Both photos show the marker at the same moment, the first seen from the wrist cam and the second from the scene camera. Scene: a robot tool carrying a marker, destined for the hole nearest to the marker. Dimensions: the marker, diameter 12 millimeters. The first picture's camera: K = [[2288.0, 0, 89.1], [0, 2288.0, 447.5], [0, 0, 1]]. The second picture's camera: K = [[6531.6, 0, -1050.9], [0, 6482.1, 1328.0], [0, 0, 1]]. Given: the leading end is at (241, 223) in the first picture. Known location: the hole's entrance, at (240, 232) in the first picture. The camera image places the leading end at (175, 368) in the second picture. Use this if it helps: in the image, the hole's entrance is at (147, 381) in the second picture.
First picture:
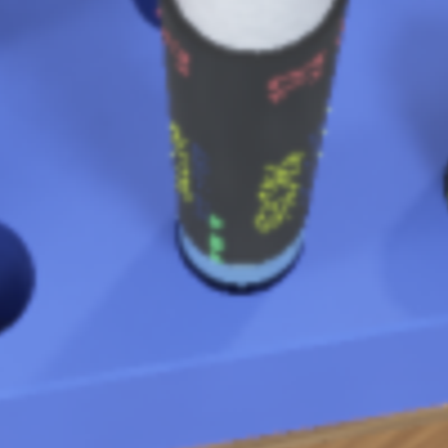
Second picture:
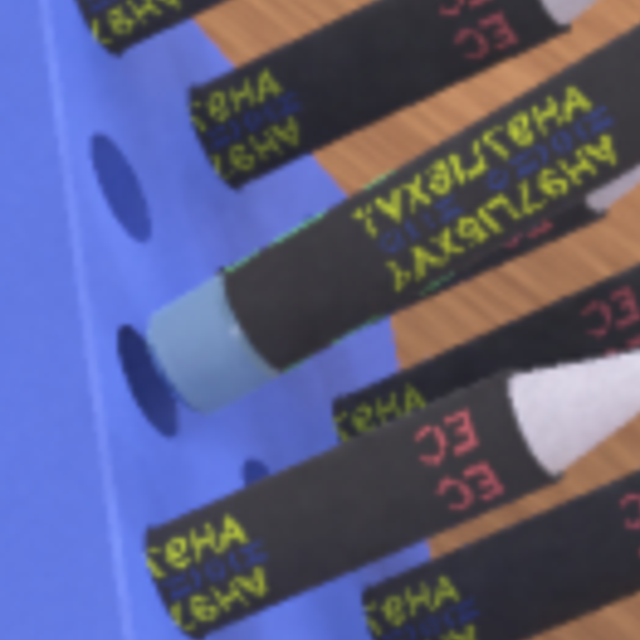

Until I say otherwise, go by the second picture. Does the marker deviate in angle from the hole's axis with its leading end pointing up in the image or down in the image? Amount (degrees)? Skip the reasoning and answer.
down, 6°

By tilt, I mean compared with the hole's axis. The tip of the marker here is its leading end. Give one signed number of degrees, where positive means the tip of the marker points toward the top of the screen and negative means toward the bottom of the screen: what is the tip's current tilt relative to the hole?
-6

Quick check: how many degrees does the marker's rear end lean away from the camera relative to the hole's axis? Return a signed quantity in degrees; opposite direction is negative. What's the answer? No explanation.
-2

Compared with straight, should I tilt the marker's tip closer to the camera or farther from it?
Closer to the camera.
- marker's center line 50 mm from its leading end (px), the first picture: (248, 90)
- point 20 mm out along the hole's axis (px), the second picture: (325, 299)
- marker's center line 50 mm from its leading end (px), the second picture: (605, 114)
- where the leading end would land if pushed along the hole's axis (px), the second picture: (147, 381)
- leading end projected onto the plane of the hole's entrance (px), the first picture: (240, 232)

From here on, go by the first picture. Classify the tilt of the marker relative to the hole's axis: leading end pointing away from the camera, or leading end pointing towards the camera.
away

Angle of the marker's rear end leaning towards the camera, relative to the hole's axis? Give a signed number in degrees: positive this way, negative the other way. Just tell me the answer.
6

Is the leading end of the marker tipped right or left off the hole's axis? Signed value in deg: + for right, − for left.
1

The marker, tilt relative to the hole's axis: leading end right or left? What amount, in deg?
right, 1°
